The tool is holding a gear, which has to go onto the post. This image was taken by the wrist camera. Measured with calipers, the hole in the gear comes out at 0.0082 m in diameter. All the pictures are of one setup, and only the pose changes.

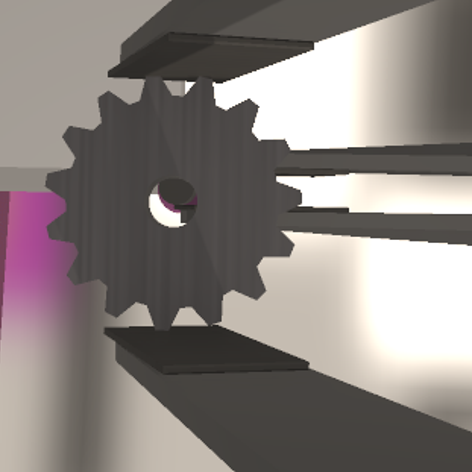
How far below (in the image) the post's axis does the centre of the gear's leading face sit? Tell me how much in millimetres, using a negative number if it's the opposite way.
3
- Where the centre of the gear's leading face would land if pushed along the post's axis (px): (177, 202)
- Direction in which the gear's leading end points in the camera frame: [0.12, 0.01, 0.99]

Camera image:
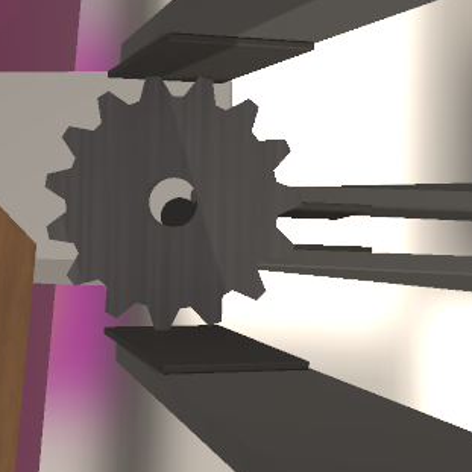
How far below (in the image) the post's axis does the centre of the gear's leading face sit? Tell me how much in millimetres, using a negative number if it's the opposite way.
-2
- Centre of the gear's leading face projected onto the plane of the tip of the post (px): (176, 205)
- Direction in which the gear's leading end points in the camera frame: [0.12, 0.01, 0.99]
